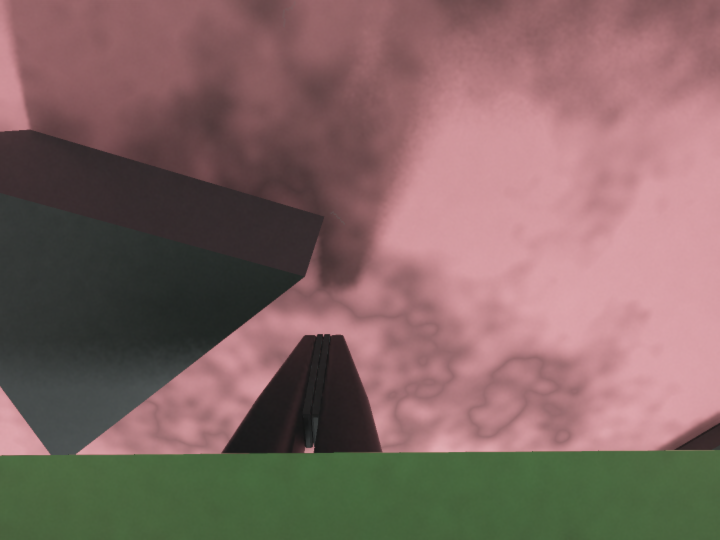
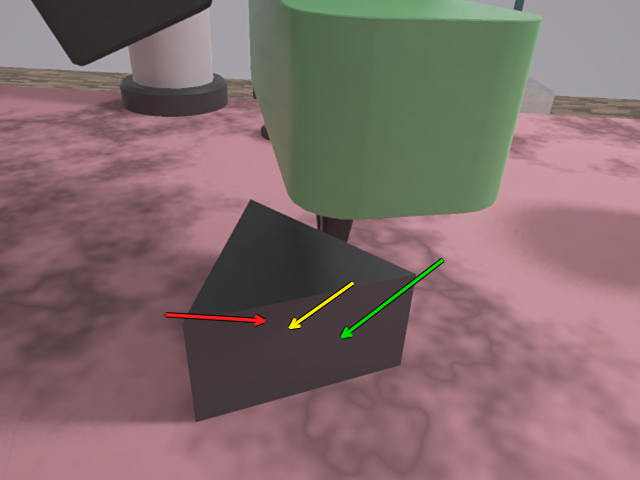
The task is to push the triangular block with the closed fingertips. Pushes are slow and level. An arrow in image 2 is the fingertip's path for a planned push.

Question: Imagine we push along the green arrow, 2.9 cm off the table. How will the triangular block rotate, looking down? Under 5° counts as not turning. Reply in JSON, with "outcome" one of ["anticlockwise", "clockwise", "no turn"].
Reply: {"outcome": "clockwise"}
